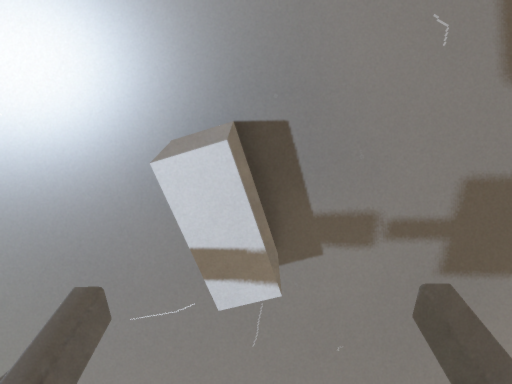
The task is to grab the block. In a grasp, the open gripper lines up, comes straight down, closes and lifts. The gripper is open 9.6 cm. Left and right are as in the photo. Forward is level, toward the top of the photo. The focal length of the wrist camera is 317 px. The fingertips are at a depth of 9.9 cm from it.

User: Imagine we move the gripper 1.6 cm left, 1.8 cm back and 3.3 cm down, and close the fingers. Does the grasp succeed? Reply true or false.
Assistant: true

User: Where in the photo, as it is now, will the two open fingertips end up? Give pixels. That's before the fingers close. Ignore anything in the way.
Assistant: [111, 278] and [333, 276]

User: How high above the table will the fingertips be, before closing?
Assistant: 1.7 cm

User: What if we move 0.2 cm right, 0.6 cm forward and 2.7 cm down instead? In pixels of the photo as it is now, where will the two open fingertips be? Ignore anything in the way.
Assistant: [140, 240] and [392, 237]

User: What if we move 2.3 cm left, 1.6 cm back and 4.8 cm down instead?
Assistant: [110, 255] and [312, 253]

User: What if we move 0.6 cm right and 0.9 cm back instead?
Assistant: [133, 323] and [429, 321]

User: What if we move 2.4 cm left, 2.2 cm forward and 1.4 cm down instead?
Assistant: [41, 219] and [336, 216]

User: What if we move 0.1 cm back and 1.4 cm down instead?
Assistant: [125, 277] and [397, 274]
